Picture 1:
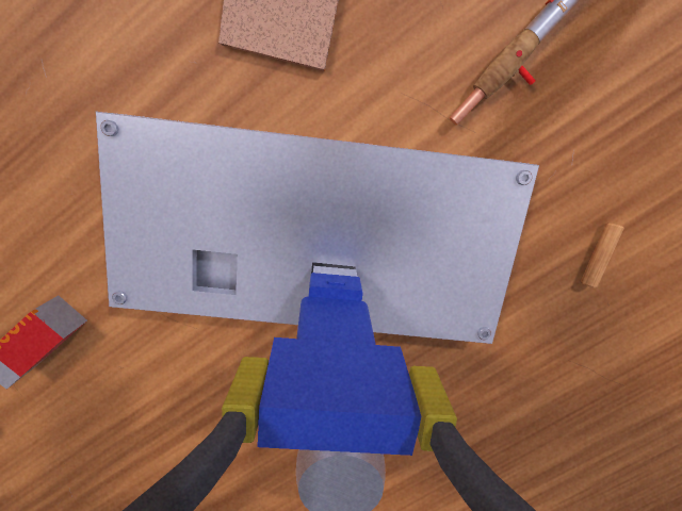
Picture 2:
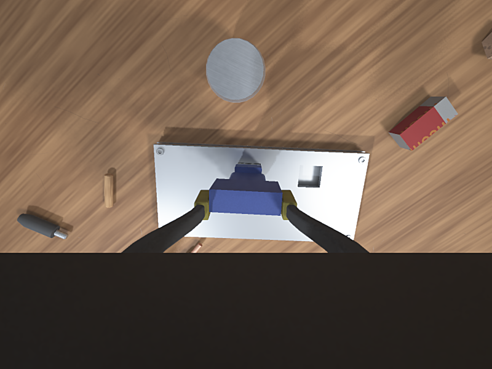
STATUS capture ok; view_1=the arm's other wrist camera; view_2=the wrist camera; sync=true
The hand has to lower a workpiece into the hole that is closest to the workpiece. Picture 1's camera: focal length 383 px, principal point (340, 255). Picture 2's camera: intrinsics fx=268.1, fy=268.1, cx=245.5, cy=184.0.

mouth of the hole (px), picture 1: (331, 284)
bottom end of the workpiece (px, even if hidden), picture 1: (332, 285)
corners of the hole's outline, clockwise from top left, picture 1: (312, 262), (355, 266), (350, 306), (308, 302)
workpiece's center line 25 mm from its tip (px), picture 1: (334, 316)
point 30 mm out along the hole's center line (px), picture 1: (331, 315)
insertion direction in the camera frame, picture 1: [-0.02, -0.30, 0.95]
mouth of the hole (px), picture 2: (248, 174)
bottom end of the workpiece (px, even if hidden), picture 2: (248, 174)
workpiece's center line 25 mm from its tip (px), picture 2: (247, 181)
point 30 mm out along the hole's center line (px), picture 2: (249, 185)
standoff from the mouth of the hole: 1.1 mm
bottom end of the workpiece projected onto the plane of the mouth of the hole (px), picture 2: (248, 174)
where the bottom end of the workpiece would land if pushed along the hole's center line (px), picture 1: (332, 284)

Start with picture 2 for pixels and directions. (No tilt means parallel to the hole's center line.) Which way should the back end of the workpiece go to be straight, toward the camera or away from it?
Away from the camera, by 4.7°.

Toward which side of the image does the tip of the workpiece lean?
Right

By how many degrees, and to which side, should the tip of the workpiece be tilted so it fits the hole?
1.5° to the left

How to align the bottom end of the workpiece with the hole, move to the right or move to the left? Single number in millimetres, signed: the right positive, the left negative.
0.4
